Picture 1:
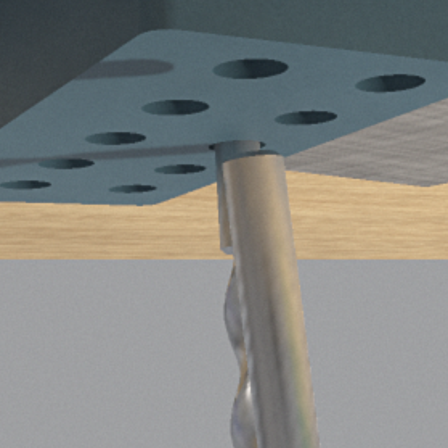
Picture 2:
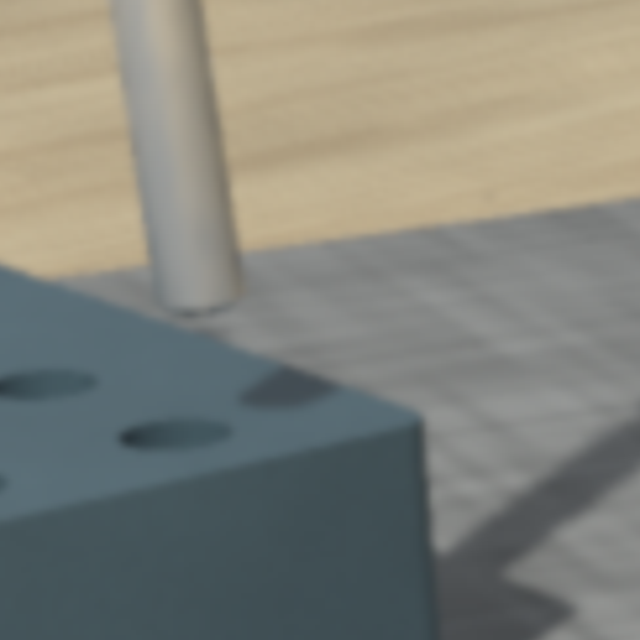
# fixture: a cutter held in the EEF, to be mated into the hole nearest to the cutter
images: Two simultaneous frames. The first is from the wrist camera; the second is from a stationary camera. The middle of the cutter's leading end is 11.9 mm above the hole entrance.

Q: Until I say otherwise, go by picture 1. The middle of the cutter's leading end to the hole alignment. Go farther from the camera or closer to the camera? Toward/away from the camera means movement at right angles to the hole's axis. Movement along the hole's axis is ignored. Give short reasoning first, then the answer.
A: Picture 1: leading end at (252, 155), hole at (250, 69)
Picture 2: leading end at (202, 304), hole at (175, 434)
Let g be the gap along the axis, d the offset away from picture 1's camera, and s the offset to the right in picture 1
s ≈ -0.4 mm
In picture 1 it looks 10.6 mm out along the axis: 0.97 g + 0.26 d = 10.6
In picture 2 it looks 3.3 mm across the axis (right is positive): -0.87 d - 0.5 s = 3.3
Solving: g = 11.9 mm, d = -3.6 mm
Final answer: Farther
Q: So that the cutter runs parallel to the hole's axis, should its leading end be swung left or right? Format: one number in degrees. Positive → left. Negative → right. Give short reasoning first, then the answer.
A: Leading end at (252, 155)
30 mm back along its center line: (281, 390)
If it were straight, that would be at (265, 392)
The difference has a component of 16.5 px right
At about 7.94 px/mm, that's 16.5 / 7.94 = 2.1 mm
Its tail end leans asin(2.1 / 30) = 4° that way, so its leading end points left
Final answer: -4
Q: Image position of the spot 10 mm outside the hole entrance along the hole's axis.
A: (254, 145)
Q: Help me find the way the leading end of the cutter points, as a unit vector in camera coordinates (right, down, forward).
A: [-0.13, -0.99, 0.02]
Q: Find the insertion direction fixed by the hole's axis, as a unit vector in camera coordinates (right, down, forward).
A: [-0.06, -1.00, 0.05]
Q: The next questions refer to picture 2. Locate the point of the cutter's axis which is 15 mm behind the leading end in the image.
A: (176, 138)
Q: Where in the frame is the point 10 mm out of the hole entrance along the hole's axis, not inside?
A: (165, 324)
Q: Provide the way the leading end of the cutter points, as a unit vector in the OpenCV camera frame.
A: [0.07, 0.89, 0.46]
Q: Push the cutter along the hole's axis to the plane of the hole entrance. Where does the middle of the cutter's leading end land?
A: (214, 436)
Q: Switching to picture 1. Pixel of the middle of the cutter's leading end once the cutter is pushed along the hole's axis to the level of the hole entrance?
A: (246, 61)
